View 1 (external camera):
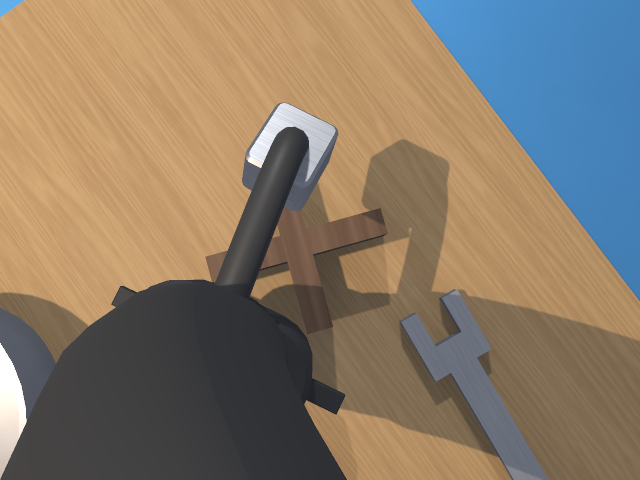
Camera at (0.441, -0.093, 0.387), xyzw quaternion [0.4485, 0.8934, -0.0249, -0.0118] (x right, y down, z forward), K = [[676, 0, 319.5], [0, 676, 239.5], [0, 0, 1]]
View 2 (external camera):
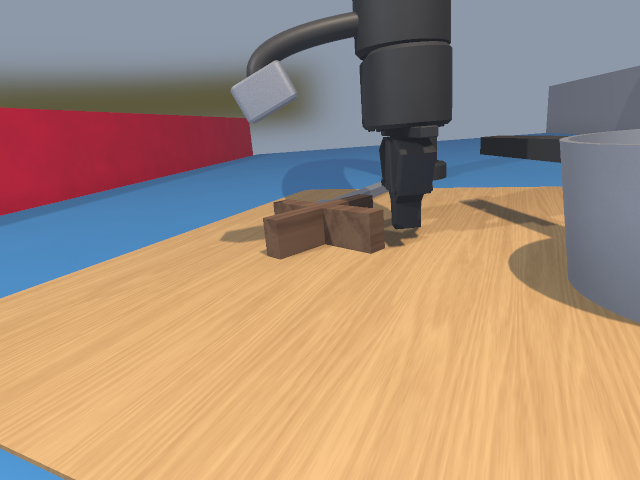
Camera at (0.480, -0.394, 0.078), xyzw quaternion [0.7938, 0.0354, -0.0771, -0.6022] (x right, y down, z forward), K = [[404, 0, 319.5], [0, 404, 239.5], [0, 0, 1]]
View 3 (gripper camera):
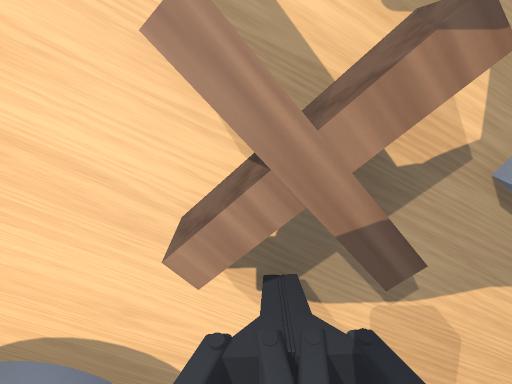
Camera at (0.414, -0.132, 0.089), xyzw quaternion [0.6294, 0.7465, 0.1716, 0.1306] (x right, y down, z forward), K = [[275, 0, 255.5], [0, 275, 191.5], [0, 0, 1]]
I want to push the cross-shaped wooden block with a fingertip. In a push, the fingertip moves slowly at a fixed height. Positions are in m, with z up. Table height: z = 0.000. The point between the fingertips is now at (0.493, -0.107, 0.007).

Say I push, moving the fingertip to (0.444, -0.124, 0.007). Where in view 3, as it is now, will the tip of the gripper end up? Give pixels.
(260, 171)

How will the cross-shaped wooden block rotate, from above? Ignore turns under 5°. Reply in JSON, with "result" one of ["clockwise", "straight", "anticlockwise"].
{"result": "clockwise"}

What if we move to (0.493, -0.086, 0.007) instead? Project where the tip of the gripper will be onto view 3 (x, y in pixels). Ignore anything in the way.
(329, 297)
